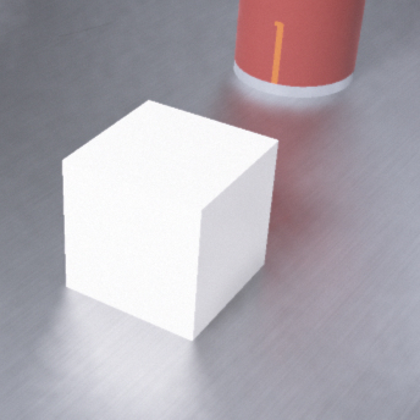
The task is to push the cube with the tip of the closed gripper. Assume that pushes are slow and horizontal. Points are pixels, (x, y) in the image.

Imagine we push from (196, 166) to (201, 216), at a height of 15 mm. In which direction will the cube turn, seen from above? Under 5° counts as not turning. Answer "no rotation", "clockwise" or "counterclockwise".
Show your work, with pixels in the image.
In the image, it goes mostly down.
The center of mass is at (169, 215). Projected to the push's height, it's at (168, 237).
The push's line passes right of the center of mass.
Pushing down, right of the center of mass, turns it clockwise.
Answer: clockwise
